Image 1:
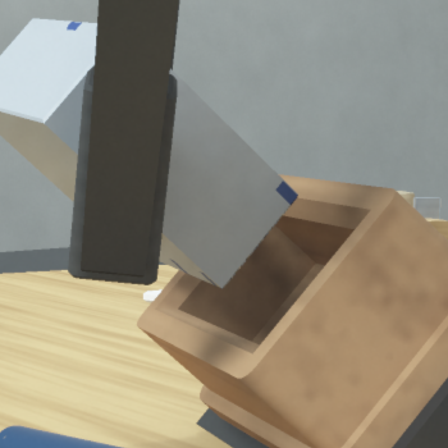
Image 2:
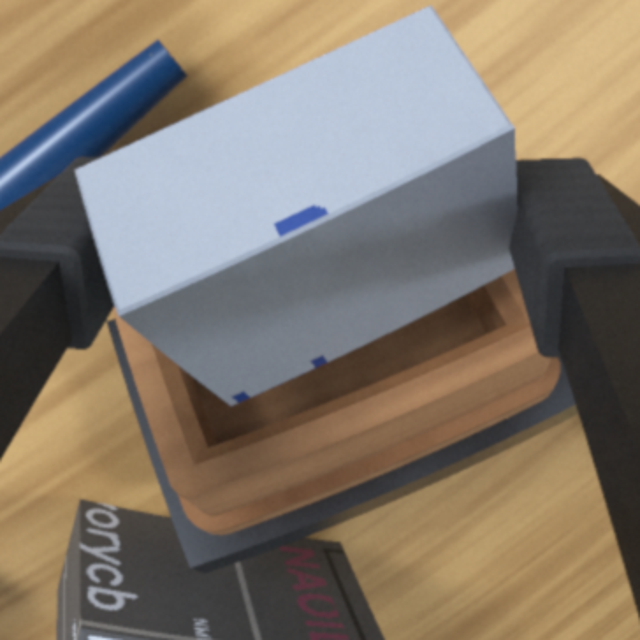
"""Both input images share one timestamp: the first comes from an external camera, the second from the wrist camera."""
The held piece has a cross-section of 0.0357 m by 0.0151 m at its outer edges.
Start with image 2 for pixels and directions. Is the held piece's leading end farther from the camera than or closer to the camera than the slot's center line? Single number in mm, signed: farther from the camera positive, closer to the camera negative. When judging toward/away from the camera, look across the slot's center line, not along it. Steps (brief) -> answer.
Image 2: leading end at (348, 284), slot at (329, 318)
Image 1: leading end at (204, 222), slot at (253, 263)
Let g be the gap along the axis, d the offset away from image 2's camera, and s the offset to the right in image 2
s ≈ 3.0 mm
In image 2 it looks 3.4 mm out along the axis: 0.37 g + 0.93 d - 0.03 s = 3.4
In image 1 it looks 8.5 mm out along the axis: 0.95 g + 0.02 d + 0.31 s = 8.5
Solving: g = 8.0 mm, d = 0.6 mm
Answer: 0.6

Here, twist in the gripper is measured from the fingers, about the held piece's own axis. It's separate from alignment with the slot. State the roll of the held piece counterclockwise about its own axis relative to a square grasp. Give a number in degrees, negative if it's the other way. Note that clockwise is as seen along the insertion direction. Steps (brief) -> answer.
Across its leading end, its midline runs from (208, 348) to (486, 215)
Square in the fingers, that would run from (200, 287) to (505, 274)
So it's rolled about 25° counterclockwise
Answer: 25

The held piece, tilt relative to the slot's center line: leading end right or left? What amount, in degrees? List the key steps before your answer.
Leading end at (348, 284)
30 mm back along its center line: (286, 159)
If it were straight, that would be at (328, 142)
The difference has a component of 44.2 px left
At about 11.74 px/mm, that's 44.2 / 11.74 = 3.8 mm
Its rear end leans asin(3.8 / 30) = 7° that way, so its leading end points right
Answer: 7° right

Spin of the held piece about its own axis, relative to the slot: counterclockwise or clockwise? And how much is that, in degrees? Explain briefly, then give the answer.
Across its leading end, its midline runs from (208, 348) to (486, 215)
Matched to the slot, that would run from (207, 346) to (488, 217)
So it's rolled about 1° counterclockwise
Answer: 1° counterclockwise

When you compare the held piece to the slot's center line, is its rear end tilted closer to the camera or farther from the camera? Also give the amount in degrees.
2° closer

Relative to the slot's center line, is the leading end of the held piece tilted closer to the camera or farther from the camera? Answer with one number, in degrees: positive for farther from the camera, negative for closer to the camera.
2
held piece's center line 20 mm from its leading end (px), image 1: (100, 124)
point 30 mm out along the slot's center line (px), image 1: (88, 113)
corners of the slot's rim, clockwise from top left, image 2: (156, 309), (441, 200), (508, 319), (204, 444)
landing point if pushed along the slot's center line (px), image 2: (352, 309)
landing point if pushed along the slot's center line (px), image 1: (246, 261)

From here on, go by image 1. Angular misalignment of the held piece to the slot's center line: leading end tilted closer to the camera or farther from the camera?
farther

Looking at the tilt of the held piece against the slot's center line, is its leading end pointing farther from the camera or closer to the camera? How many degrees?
7° farther
